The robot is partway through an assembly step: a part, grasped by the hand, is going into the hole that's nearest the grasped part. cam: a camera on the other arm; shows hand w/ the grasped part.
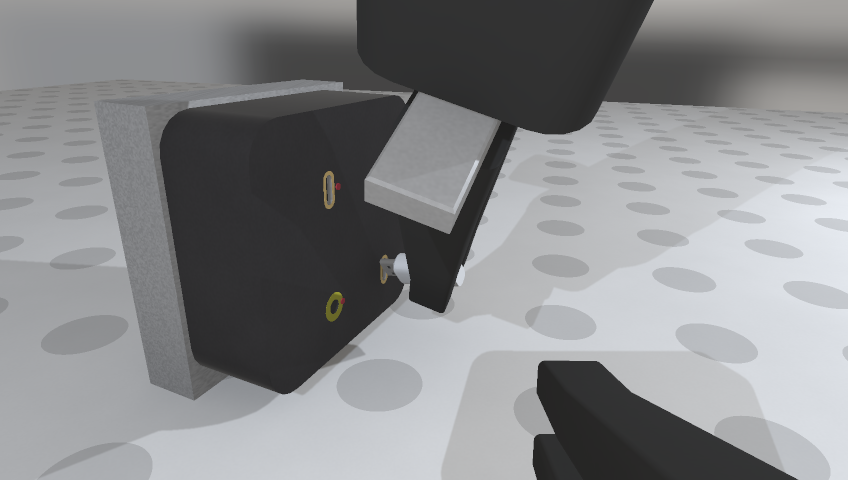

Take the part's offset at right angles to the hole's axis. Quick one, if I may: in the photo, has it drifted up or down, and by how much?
Up, 1 mm
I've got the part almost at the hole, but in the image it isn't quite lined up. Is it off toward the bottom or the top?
top
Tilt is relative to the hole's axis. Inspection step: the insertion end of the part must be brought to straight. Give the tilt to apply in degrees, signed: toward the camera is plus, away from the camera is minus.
8°
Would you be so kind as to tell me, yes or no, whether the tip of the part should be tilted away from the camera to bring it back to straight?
No
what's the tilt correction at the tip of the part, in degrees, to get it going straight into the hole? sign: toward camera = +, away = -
+8°
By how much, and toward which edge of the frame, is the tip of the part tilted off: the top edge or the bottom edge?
6° toward the bottom edge
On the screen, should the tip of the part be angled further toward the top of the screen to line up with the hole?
Yes
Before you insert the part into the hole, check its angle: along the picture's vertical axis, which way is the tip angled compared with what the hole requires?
Down
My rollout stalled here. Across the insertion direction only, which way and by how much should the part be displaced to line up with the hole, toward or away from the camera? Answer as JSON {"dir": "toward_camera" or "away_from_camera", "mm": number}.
{"dir": "away_from_camera", "mm": 2}
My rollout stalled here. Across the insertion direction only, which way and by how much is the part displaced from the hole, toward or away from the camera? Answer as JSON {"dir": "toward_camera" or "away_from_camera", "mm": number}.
{"dir": "toward_camera", "mm": 2}
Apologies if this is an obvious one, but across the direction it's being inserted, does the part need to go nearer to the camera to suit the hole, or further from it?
further
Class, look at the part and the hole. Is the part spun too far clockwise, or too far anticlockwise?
anticlockwise
